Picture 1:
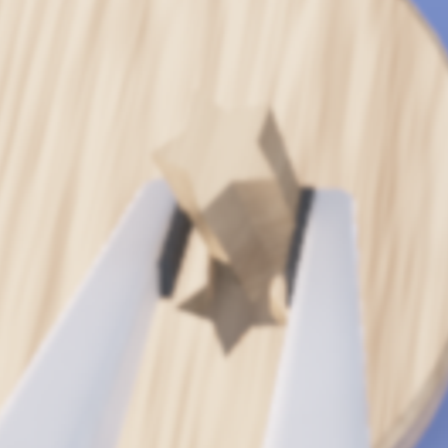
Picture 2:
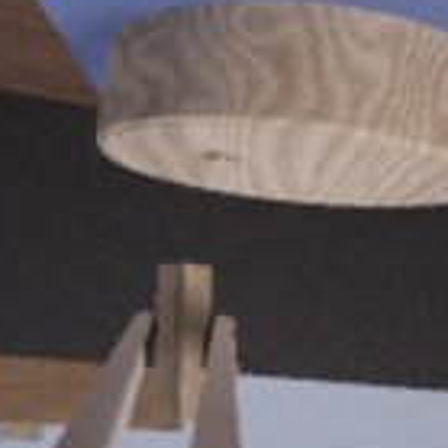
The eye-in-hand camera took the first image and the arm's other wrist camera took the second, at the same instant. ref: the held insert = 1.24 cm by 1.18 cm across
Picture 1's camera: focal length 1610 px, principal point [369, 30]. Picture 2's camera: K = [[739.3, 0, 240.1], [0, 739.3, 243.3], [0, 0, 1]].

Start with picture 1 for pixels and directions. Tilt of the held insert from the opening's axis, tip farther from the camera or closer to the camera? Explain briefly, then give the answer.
Tip at [266, 248]
30 mm back along its center line: [227, 165]
If it were straight, that would be at [257, 147]
The difference has a component of 12.9 px closer to the camera
At about 9.45 px/mm, that's 12.9 / 9.45 = 1.4 mm
Its rear end leans asin(1.4 / 30) = 3° that way, so its tip points farther from the camera
Answer: farther

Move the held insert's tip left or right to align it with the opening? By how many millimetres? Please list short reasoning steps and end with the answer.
Tip at [266, 248], opening at [236, 297]
Gap along the axis ≈ 27.2 mm
Pushed straight in, it lands at [272, 317]
Its miss has a component of 33.4 px right
Scale that way ≈ 7.71 px/mm
Offset = 33.4 / 7.71 = 4.3 mm
Answer: left, 4.3 mm

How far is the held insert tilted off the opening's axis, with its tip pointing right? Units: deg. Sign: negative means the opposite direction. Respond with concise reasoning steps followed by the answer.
Tip at [266, 248]
30 mm back along its center line: [227, 165]
If it were straight, that would be at [257, 147]
The difference has a component of 32.1 px left
At about 10.24 px/mm, that's 32.1 / 10.24 = 3.1 mm
Its rear end leans asin(3.1 / 30) = 6° that way, so its tip points right
Answer: 6

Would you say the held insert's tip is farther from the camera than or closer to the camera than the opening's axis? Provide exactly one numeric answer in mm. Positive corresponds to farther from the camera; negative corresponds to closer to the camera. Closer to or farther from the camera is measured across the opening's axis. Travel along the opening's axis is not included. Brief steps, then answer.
Picture 1: tip at [266, 248], opening at [236, 297]
Picture 2: tip at [184, 266], opening at [219, 156]
Let g be the gap along the axis, d the offset away from picture 1's camera, and s the offset to the right in picture 1
s ≈ 4.3 mm
In picture 1 it looks 5.0 mm out along the axis: 0.3 g + 0.95 d - 0.03 s = 5.0
In picture 2 it looks 26.4 mm out along the axis: 0.98 g + 0.18 d + 0.06 s = 26.4
Solving: g = 27.3 mm, d = -3.2 mm
Answer: -3.2
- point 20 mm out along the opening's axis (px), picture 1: [228, 247]
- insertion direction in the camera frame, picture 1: [-0.03, 0.45, 0.89]
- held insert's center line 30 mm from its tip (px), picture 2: [180, 396]
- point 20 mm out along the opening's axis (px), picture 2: [210, 239]
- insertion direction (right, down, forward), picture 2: [0.11, -0.99, 0.08]
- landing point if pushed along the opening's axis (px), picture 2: [198, 152]

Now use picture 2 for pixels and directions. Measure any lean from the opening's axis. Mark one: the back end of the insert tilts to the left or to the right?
right

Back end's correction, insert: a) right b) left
b

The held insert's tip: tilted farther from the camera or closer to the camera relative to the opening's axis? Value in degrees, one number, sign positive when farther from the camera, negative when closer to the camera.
4
